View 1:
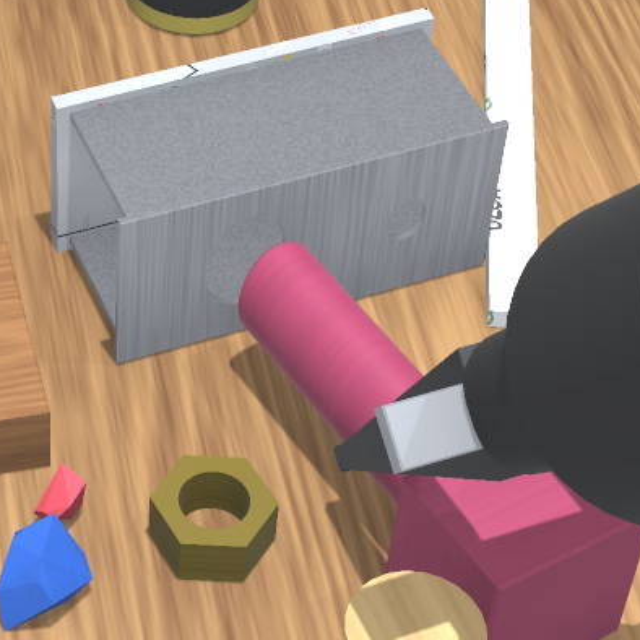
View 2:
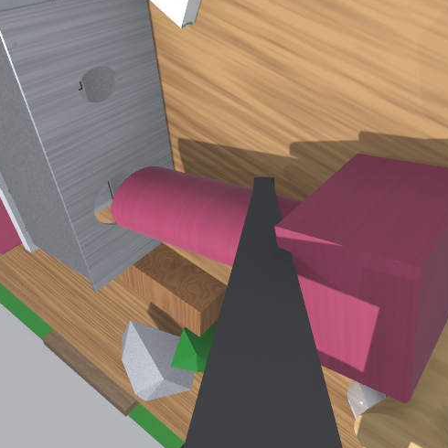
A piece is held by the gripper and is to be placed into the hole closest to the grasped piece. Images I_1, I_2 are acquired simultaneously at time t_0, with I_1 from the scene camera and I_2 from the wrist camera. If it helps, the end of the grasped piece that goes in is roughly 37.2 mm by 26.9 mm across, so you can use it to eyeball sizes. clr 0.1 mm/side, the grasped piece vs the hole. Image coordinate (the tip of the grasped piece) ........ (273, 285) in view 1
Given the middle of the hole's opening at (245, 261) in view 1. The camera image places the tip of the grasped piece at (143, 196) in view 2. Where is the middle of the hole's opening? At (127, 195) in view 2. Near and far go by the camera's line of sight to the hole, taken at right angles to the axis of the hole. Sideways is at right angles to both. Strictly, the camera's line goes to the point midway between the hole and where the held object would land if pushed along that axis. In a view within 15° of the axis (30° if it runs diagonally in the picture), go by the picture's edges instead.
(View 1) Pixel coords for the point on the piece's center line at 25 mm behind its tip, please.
(319, 337)
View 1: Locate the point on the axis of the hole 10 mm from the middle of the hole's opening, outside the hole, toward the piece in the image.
(258, 283)
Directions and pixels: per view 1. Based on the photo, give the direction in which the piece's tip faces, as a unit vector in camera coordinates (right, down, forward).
[-0.49, -0.59, 0.64]
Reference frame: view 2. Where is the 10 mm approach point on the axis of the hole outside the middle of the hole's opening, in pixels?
(141, 202)
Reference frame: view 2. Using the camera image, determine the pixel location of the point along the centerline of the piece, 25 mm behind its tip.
(181, 207)
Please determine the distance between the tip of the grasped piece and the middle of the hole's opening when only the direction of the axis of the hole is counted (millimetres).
11.9
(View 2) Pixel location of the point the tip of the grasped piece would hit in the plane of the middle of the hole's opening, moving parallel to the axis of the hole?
(125, 188)
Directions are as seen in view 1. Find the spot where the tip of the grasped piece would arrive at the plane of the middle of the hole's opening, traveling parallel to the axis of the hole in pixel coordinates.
(257, 258)
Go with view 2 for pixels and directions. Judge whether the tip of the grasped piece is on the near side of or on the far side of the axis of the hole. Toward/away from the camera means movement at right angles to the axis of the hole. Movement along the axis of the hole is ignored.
Near side
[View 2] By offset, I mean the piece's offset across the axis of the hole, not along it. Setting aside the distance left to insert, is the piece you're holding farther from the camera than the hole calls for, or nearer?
Nearer
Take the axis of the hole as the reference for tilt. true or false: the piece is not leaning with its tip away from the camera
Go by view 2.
false
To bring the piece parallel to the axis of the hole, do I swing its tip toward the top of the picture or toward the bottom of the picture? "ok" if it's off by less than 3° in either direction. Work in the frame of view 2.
Up
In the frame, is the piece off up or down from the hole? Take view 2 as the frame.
up
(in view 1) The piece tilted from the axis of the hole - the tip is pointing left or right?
Left
